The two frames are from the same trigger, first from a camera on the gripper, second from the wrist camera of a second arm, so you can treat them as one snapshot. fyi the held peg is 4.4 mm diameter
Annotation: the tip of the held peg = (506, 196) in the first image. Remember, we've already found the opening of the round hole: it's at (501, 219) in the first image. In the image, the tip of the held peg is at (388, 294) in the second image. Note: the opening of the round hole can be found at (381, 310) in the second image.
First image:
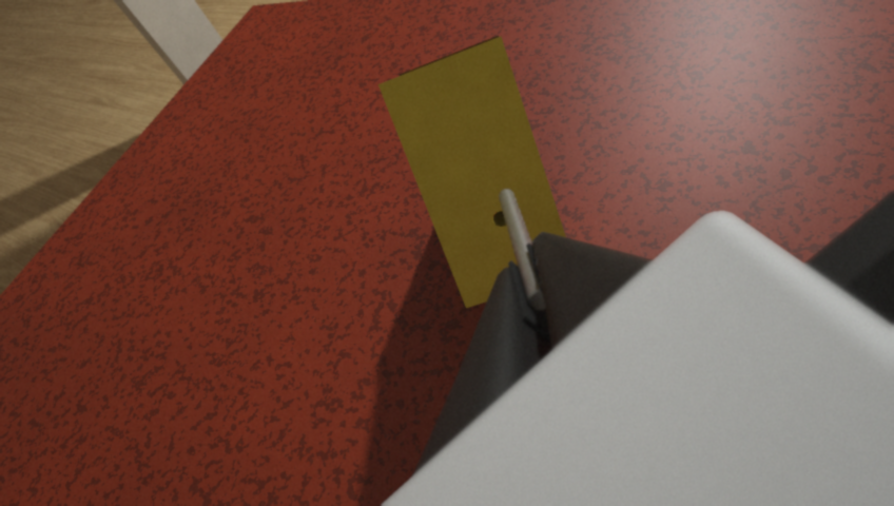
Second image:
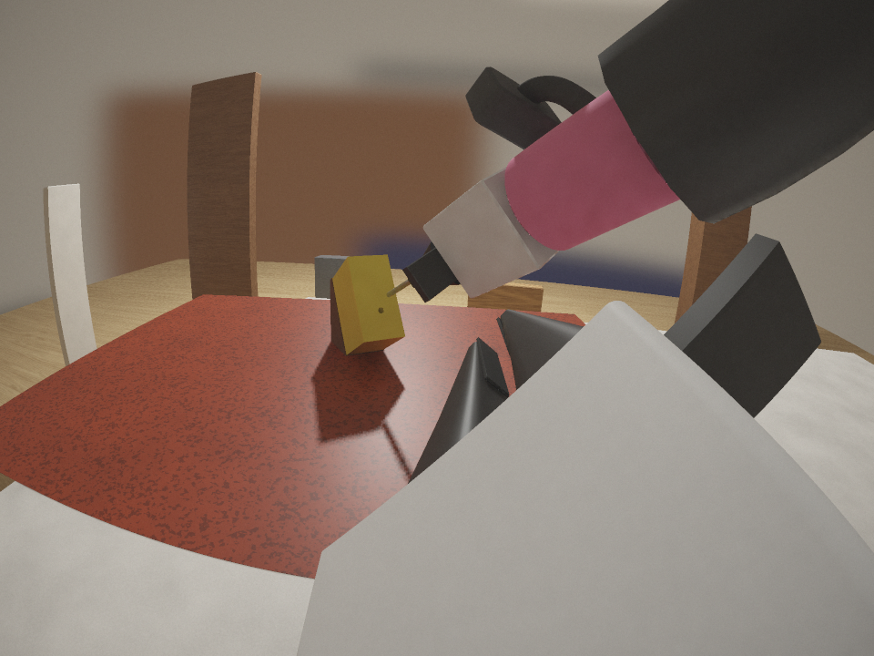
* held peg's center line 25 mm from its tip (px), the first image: (516, 225)
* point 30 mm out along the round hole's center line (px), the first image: (504, 251)
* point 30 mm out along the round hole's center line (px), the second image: (394, 298)
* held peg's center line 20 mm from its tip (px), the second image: (399, 288)
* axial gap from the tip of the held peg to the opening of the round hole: 11.7 mm
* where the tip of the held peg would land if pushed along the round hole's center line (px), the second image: (383, 299)
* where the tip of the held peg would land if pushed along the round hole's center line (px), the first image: (504, 186)
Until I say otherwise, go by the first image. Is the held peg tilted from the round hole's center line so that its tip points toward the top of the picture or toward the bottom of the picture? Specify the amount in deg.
3° up
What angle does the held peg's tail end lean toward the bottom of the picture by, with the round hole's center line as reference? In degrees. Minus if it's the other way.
3
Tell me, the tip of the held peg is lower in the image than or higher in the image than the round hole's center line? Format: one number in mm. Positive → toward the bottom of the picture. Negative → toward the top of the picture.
-10.1
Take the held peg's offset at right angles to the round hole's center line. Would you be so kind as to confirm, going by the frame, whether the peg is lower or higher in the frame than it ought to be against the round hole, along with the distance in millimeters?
Higher, 10.1 mm
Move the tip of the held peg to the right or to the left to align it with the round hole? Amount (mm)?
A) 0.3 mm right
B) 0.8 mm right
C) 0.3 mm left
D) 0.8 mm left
D
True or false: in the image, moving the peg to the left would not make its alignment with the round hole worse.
True
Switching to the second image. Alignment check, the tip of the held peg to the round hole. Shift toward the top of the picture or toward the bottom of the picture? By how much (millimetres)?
10.0 mm down
